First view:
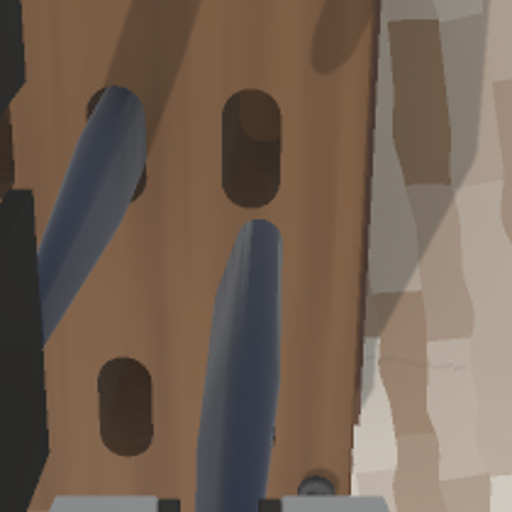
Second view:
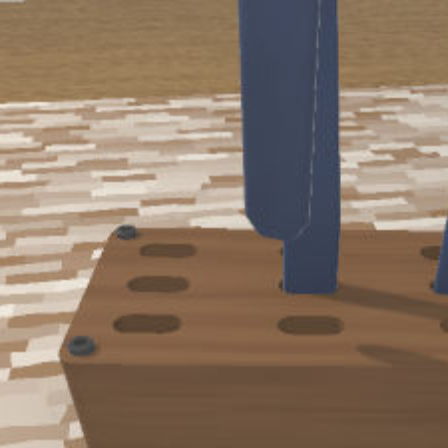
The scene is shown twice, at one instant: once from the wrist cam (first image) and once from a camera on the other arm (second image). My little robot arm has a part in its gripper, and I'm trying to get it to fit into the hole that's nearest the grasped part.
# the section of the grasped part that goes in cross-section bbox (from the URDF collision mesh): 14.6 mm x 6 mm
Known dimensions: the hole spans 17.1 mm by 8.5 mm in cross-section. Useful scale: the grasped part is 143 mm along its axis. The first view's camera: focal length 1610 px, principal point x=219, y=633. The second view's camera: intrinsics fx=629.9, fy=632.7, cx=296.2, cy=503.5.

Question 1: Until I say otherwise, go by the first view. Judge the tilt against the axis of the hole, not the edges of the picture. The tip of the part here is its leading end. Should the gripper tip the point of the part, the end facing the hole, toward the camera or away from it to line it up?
Toward the camera

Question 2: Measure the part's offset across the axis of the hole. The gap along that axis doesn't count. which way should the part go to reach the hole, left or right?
left

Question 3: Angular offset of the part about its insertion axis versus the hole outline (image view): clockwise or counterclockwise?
clockwise

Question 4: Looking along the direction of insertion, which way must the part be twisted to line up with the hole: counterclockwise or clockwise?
counterclockwise

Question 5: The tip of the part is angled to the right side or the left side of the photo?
It is angled to the left side.

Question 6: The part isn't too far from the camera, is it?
Yes, it is.

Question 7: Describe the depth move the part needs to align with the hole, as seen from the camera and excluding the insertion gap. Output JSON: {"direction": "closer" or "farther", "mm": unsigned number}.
{"direction": "closer", "mm": 7.9}

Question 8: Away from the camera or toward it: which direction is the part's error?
Away from the camera.
